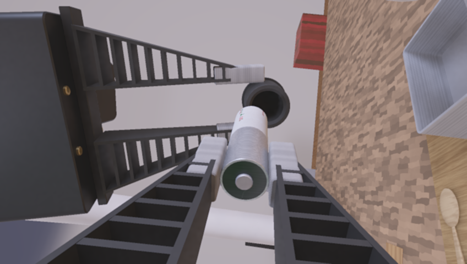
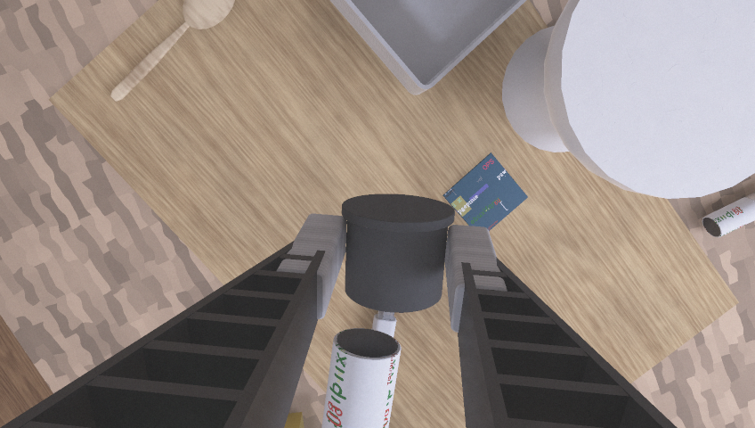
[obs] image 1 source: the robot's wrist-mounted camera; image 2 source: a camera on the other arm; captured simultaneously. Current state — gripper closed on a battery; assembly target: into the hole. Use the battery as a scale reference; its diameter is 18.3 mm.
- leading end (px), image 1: [251, 121]
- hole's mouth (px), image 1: [267, 107]
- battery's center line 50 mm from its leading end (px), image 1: [246, 161]
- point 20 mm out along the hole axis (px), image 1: [272, 114]
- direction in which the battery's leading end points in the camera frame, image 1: [0.10, -0.37, 0.92]
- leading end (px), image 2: [367, 341]
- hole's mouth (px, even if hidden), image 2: [393, 290]
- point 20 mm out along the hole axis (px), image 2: [389, 353]
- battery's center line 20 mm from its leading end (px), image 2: [357, 409]
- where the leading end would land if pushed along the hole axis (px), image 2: [369, 306]
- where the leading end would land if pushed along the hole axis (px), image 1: [250, 116]
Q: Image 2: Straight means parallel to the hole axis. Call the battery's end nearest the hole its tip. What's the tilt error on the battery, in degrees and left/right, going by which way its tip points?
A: 5° right
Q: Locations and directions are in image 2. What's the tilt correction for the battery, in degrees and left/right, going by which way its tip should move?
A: 5° left
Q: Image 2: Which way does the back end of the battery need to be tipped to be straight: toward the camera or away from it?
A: The back end needs to be tipped away from the camera.
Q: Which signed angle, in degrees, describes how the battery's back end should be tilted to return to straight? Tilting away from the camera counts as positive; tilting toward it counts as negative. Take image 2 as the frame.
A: +5°
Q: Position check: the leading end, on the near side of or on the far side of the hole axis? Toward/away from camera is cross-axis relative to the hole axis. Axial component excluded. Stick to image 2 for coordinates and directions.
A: near side
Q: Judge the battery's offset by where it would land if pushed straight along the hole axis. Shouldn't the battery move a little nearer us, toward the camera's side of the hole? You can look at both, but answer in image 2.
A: No
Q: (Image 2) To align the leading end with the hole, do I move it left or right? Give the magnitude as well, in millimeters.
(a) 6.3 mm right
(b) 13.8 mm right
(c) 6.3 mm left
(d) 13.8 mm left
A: a
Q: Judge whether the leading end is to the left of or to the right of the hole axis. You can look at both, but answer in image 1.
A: left
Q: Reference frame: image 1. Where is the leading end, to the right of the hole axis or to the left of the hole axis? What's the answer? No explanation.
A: left
